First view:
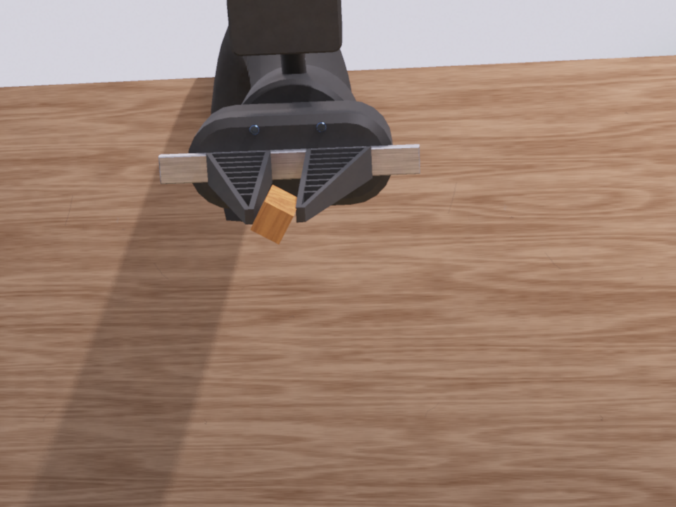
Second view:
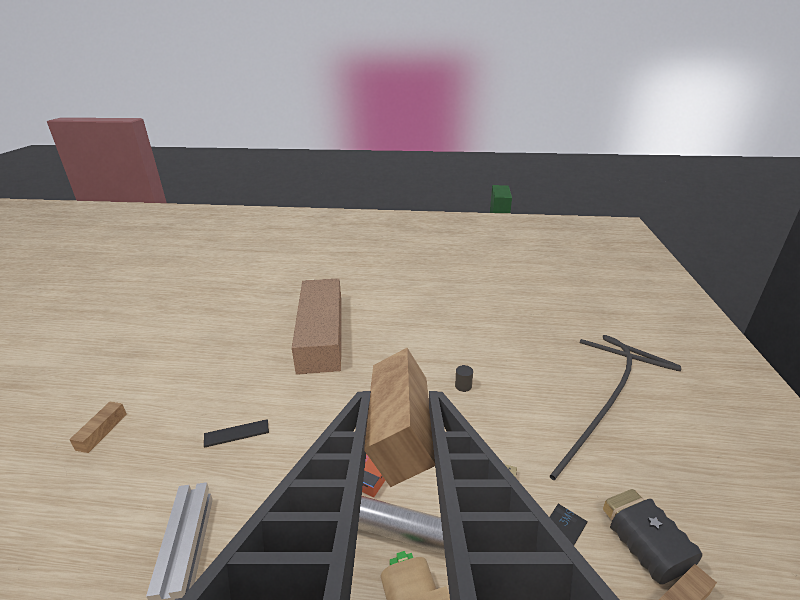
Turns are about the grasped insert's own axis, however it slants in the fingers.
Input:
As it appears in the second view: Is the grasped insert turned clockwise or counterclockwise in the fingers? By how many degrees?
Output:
Counterclockwise, 30 deg

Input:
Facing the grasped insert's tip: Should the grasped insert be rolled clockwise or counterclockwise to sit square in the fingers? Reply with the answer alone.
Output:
Counterclockwise

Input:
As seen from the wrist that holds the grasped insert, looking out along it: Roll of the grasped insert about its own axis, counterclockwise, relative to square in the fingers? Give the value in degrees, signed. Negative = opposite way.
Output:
30
